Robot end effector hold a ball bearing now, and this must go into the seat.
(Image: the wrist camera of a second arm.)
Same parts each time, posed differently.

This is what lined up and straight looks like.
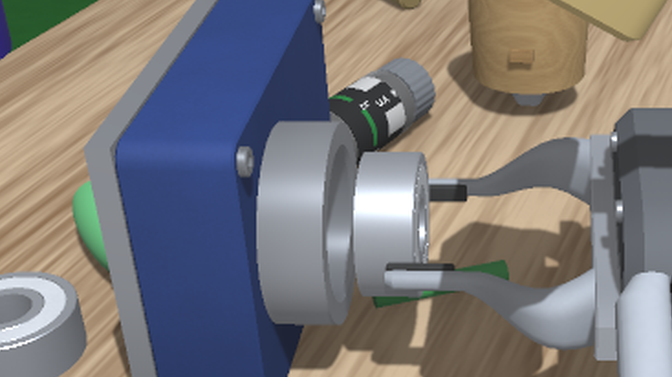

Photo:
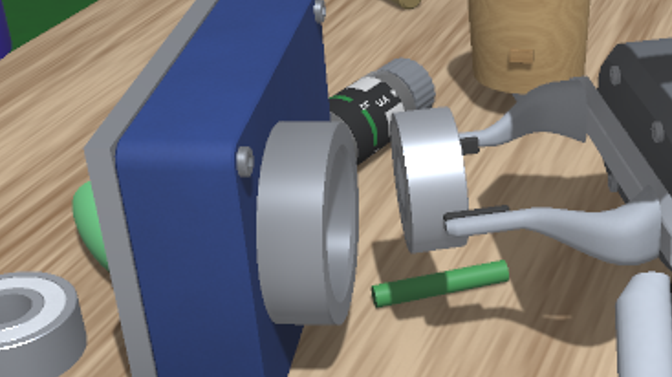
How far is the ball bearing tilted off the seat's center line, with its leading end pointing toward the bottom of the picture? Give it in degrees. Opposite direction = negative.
8
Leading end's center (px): (401, 183)
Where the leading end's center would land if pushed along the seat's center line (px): (346, 182)
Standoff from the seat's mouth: 13 mm

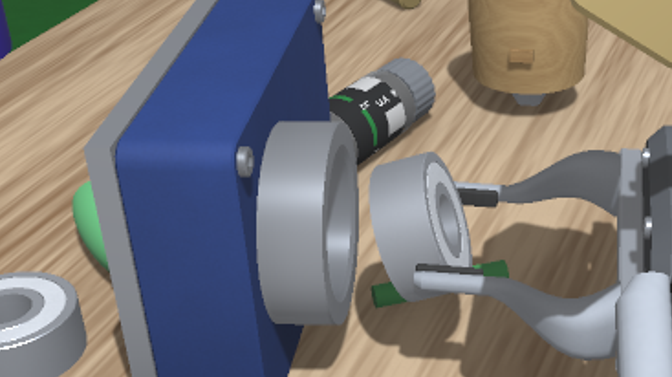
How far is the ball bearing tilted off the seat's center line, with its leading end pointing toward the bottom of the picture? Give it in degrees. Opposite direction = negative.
14
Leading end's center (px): (397, 233)
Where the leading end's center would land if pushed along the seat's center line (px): (347, 232)
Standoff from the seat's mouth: 12 mm

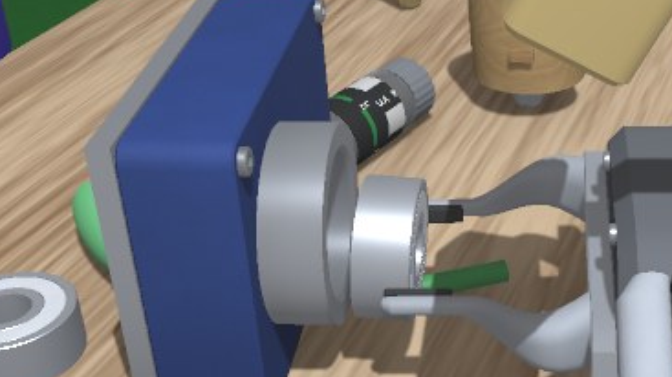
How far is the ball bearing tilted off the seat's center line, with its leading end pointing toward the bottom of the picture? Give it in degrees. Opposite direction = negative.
-4
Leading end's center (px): (363, 245)
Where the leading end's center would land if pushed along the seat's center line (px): (344, 245)
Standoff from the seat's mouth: 5 mm
